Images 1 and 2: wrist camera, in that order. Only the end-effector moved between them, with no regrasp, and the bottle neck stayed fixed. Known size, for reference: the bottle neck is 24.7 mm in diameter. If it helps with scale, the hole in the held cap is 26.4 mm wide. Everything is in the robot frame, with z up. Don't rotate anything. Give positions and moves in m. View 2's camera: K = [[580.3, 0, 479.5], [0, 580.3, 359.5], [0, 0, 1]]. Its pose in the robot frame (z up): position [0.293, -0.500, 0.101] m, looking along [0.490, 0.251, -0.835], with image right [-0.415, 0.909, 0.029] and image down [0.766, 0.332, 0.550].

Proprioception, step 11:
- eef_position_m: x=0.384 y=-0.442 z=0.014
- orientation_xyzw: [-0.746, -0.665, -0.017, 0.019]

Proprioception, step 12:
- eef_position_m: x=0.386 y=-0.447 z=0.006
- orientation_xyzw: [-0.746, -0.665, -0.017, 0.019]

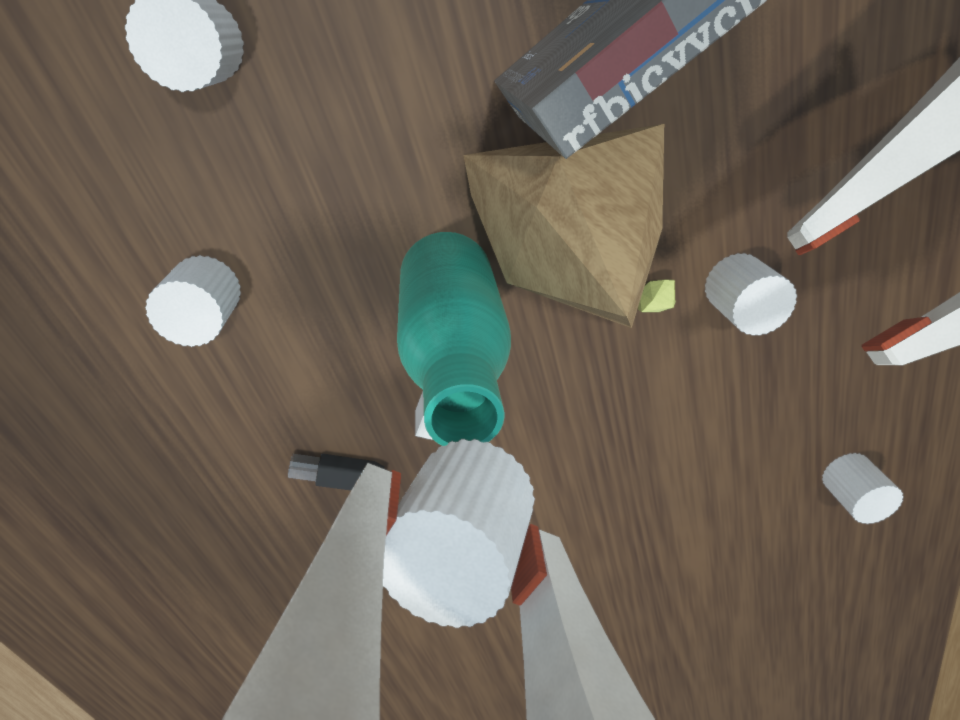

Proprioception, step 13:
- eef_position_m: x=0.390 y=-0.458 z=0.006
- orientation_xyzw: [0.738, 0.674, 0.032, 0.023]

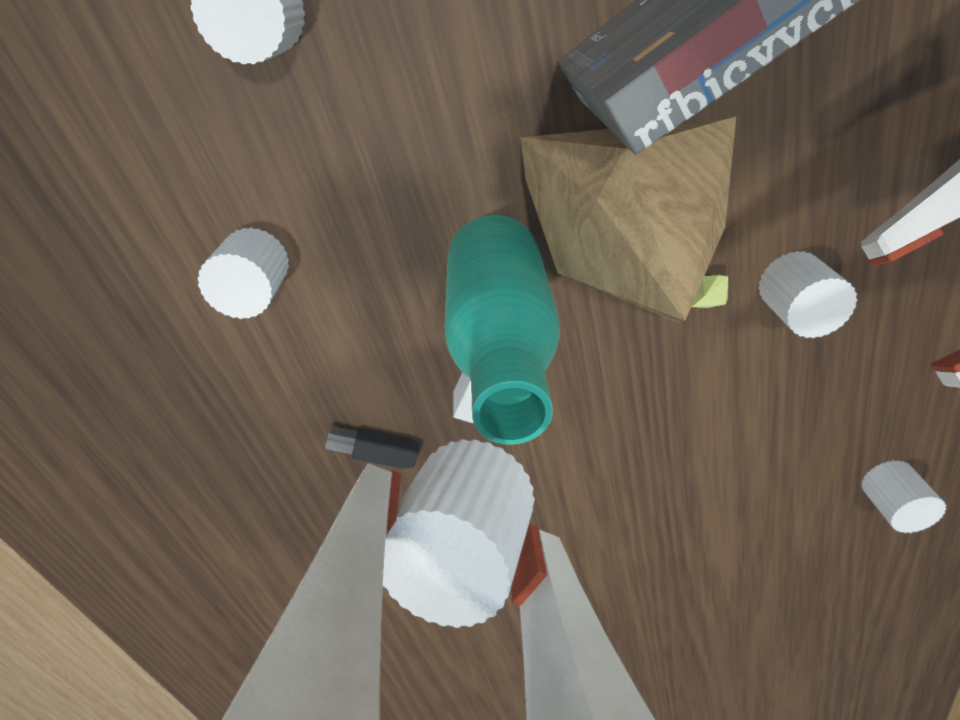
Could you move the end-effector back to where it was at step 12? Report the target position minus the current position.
x=-0.004 y=0.011 z=0.000
